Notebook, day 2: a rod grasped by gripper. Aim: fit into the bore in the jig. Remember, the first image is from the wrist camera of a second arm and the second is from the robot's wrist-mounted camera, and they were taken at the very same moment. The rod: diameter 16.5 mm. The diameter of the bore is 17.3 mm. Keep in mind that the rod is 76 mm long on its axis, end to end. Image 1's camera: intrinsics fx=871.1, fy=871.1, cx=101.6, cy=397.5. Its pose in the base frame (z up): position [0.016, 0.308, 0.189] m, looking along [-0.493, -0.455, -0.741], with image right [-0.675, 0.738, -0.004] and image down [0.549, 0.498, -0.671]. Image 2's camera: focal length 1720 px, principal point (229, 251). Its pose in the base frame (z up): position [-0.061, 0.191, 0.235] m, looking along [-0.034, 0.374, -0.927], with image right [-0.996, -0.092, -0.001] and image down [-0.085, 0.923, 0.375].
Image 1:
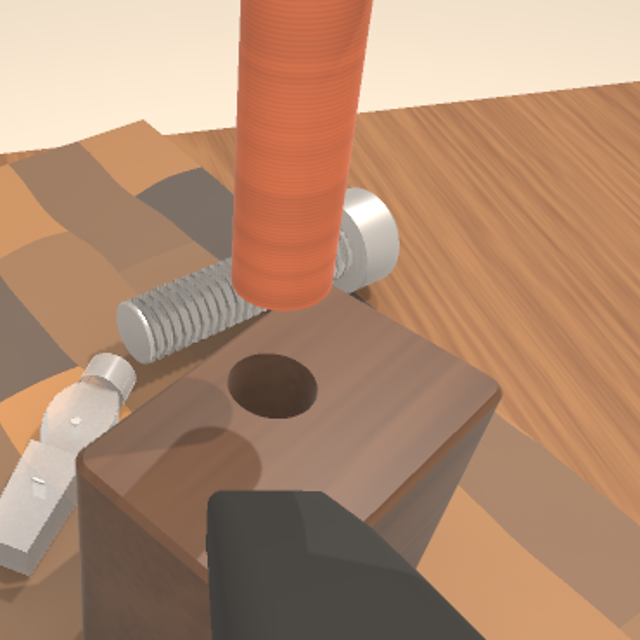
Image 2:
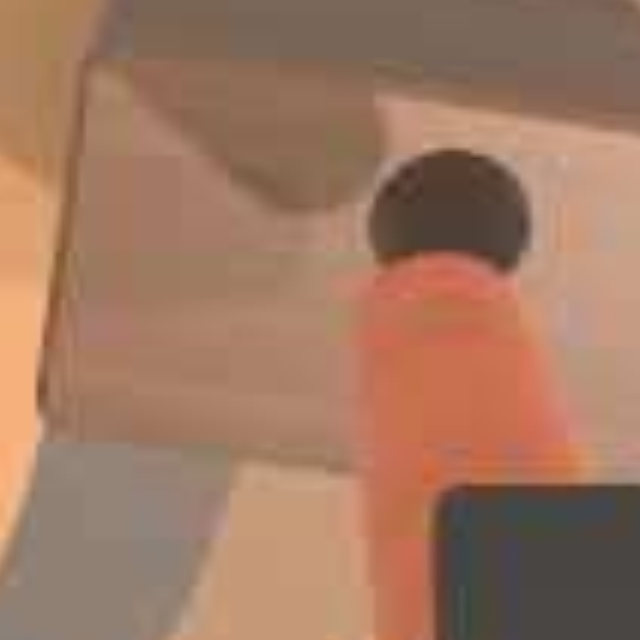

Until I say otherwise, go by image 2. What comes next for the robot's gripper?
Swing the rod's rear end 4 degrees to the far side, pivoting on its tip. Shift the rod 4 mm right and 2 mm to the far side. Then push it straight in.
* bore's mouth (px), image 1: (272, 385)
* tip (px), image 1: (281, 278)
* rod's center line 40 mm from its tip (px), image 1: (302, 40)
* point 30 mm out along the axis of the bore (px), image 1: (297, 262)
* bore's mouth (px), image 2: (449, 226)
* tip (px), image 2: (438, 339)
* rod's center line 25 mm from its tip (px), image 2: (466, 456)
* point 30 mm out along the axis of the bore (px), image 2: (489, 347)
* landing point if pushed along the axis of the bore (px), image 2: (407, 222)
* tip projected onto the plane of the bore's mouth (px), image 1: (258, 397)

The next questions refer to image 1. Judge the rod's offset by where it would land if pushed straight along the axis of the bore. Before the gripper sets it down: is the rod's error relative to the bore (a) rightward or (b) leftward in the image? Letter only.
b

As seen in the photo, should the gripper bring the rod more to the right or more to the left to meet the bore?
It should bring it more to the right.
